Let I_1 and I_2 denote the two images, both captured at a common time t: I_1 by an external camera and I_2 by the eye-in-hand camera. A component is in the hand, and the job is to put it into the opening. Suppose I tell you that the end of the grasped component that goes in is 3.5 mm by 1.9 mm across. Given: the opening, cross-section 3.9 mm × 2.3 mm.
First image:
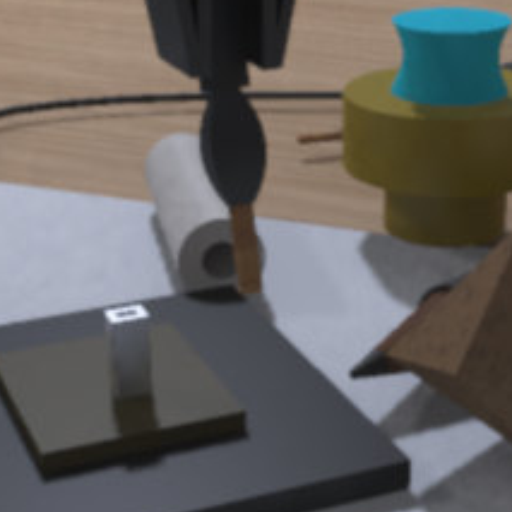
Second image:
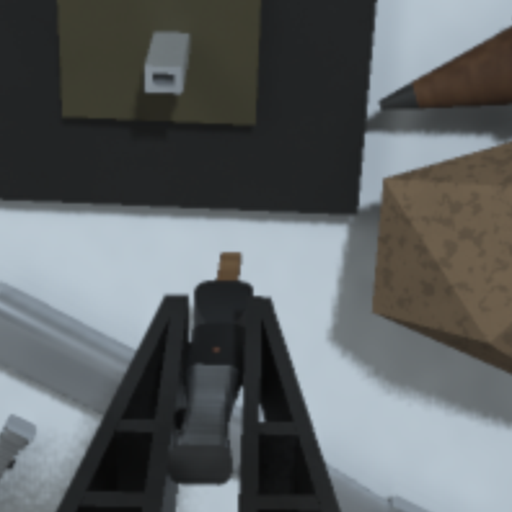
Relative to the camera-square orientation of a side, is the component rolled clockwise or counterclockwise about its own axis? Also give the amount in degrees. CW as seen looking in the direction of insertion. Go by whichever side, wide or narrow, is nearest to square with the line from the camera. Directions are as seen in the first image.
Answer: Hard to tell from this view: somewhere between 5° clockwise and 44° counterclockwise. I'd look again from closer, or from another side.
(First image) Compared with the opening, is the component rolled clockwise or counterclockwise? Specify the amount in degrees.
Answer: Hard to tell from this view: somewhere between 22° clockwise and 10° counterclockwise. I'd look again from closer, or from another side.
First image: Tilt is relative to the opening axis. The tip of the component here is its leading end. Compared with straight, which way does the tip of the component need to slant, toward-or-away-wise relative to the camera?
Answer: Away from the camera
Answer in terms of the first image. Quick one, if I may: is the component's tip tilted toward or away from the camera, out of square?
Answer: Toward
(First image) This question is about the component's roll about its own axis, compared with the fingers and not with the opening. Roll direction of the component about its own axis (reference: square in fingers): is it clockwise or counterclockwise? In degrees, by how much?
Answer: Hard to tell from this view: somewhere between 25° clockwise and 7° counterclockwise. A closer look or another angle would help.
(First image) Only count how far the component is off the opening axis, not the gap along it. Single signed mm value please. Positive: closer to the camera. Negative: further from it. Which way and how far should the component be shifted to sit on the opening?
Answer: -22
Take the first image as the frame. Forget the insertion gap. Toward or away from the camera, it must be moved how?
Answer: Away from the camera
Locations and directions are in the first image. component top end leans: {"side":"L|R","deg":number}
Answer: {"side":"L","deg":5}
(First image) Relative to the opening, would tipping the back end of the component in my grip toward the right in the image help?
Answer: Yes
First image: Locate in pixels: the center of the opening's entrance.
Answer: [126, 313]
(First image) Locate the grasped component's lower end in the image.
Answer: [251, 292]
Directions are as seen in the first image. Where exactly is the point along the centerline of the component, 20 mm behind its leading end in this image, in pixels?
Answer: [235, 163]
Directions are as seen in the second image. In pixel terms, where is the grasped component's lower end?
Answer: [231, 256]
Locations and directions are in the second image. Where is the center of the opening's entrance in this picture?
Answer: [163, 79]
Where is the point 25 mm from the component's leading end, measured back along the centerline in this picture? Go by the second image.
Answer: [222, 314]
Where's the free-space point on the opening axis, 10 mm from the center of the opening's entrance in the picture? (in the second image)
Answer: [157, 106]
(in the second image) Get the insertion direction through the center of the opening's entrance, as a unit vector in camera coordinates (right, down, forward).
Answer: [0.01, -0.44, 0.90]
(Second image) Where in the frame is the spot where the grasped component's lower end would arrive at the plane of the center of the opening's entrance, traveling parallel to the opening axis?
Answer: [234, 218]
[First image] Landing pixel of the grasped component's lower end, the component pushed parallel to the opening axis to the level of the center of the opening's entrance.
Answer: [253, 362]
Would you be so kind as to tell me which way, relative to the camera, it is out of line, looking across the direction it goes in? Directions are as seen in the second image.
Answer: Away from the camera
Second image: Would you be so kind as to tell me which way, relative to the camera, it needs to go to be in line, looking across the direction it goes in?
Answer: Toward the camera
